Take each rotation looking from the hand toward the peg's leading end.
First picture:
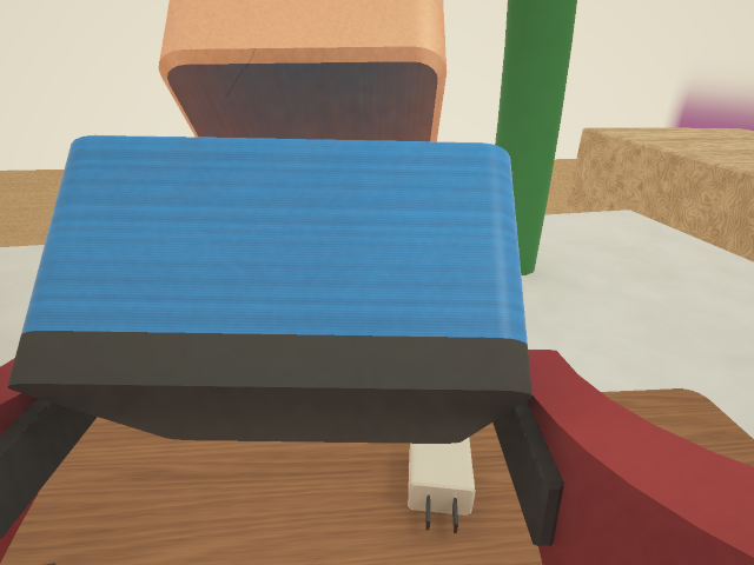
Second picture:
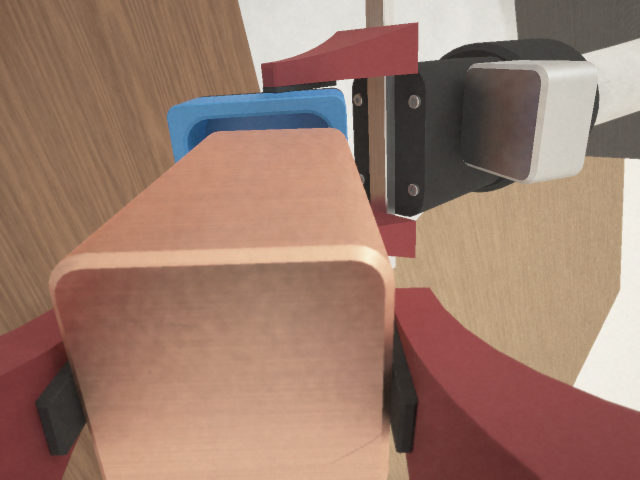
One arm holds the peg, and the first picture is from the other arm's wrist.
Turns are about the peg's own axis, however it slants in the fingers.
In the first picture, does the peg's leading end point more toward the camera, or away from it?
toward

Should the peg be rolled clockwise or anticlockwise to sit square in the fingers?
clockwise
